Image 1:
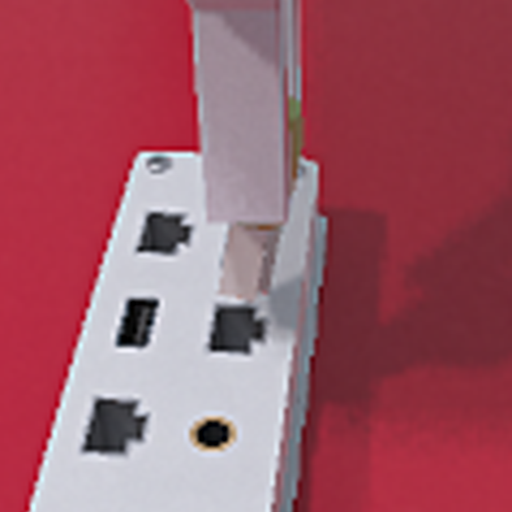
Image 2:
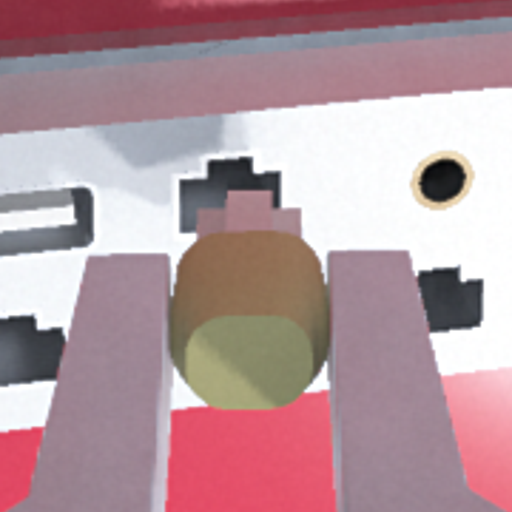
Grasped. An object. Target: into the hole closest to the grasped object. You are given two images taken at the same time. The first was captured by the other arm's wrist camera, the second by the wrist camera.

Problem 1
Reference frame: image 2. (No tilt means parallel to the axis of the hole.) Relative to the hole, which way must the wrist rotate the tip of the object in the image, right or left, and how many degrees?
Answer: Left, 8 degrees
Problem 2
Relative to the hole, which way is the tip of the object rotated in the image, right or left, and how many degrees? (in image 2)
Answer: Right, 8 degrees
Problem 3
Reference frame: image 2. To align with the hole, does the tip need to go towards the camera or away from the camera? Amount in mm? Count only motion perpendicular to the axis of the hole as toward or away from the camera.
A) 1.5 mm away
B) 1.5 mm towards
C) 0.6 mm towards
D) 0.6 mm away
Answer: A
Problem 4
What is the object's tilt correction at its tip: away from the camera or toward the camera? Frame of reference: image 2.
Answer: The tip needs 13° toward the camera.
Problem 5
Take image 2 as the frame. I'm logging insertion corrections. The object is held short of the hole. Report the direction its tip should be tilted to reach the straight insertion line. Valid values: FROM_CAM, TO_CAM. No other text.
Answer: TO_CAM
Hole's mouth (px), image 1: [232, 328]
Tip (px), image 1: [239, 282]
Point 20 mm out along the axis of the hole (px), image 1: [229, 244]
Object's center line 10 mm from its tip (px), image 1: [248, 233]
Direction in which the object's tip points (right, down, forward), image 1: [-0.19, 0.82, 0.54]
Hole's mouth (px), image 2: [230, 202]
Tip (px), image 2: [250, 235]
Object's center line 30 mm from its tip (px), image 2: [249, 342]
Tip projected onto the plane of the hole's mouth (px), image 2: [230, 190]
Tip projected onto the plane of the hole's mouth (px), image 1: [240, 329]
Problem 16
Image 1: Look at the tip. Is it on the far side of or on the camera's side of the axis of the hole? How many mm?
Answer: Camera's side, 0.2 mm
